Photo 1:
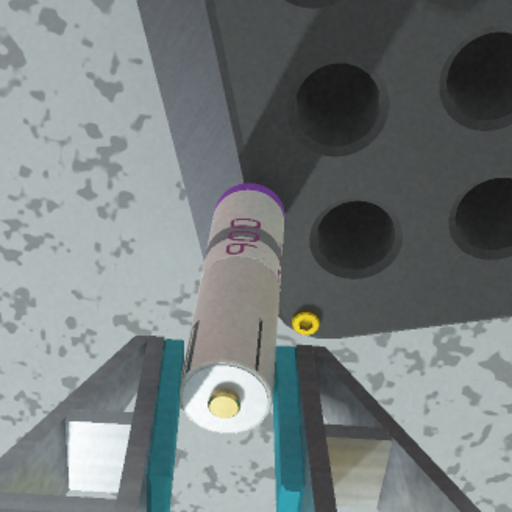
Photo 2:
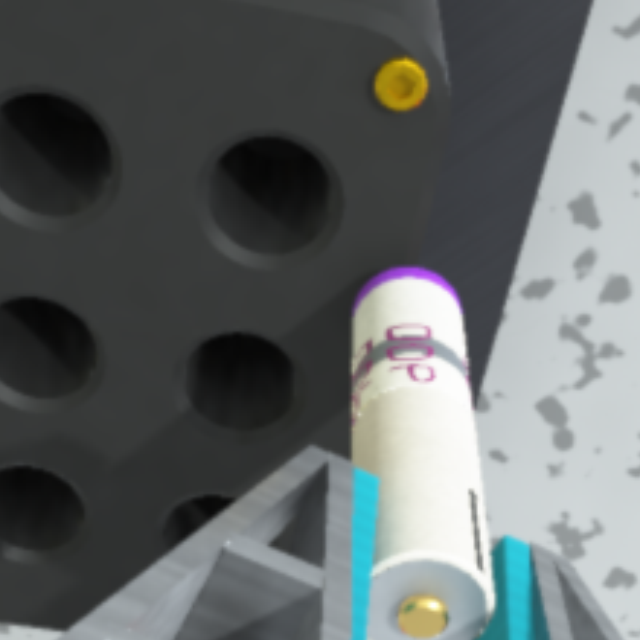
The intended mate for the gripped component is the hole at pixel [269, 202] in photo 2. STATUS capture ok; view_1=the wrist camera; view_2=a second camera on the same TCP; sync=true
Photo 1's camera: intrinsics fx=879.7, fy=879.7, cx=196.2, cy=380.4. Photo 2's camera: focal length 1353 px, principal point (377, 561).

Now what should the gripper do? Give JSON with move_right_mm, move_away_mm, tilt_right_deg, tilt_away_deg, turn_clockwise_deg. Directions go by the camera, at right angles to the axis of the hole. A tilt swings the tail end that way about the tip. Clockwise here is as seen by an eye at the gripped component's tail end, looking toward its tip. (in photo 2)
{"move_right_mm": -13.4, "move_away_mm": -10.2, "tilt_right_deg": 0, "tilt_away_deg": 0, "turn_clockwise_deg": 0}
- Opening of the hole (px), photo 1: (355, 239)
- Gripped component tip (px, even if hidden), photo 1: (249, 214)
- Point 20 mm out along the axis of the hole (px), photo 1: (360, 311)
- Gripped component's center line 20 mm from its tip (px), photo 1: (240, 285)
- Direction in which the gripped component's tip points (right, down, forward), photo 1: [0.11, -0.61, 0.78]
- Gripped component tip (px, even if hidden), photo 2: (406, 314)
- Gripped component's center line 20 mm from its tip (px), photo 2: (412, 427)
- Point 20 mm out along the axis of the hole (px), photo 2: (256, 305)
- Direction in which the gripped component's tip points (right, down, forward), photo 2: [-0.01, -0.63, 0.78]
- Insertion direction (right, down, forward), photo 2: [-0.01, -0.63, 0.78]
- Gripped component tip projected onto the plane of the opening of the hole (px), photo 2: (406, 304)
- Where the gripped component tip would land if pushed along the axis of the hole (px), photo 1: (250, 208)
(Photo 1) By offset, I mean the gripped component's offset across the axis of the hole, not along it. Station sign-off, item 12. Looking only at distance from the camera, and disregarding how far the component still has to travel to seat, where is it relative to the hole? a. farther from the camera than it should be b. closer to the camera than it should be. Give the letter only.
b
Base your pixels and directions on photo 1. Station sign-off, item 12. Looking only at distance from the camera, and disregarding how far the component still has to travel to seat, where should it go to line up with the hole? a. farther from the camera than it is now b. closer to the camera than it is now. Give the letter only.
a
